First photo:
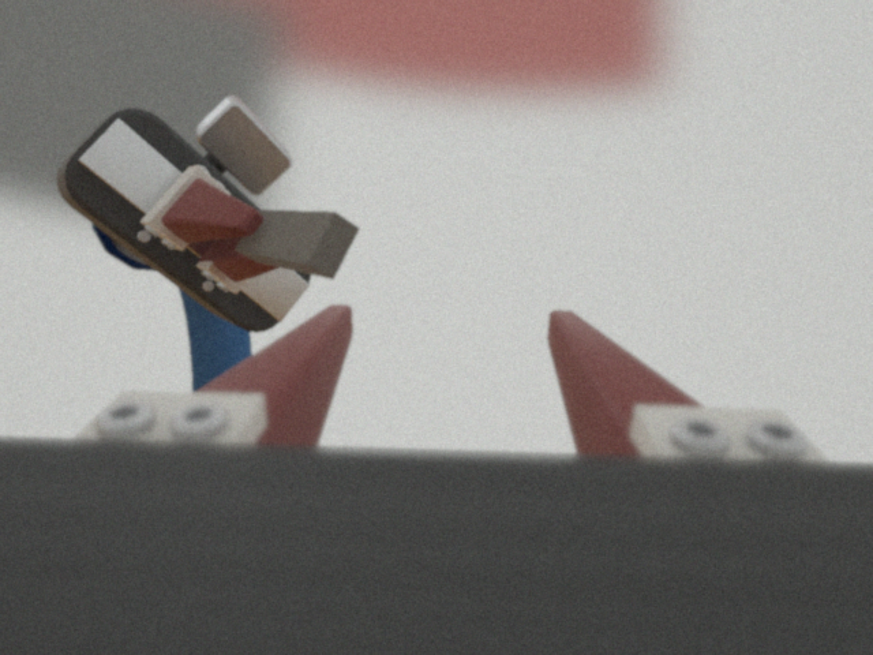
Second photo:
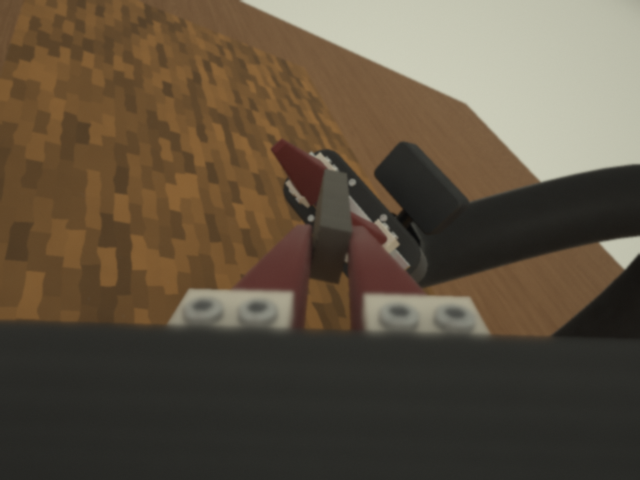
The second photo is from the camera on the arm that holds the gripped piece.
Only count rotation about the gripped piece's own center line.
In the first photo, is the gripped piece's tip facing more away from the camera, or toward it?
toward
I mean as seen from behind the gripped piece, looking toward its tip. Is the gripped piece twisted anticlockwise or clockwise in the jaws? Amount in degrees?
clockwise, 11°
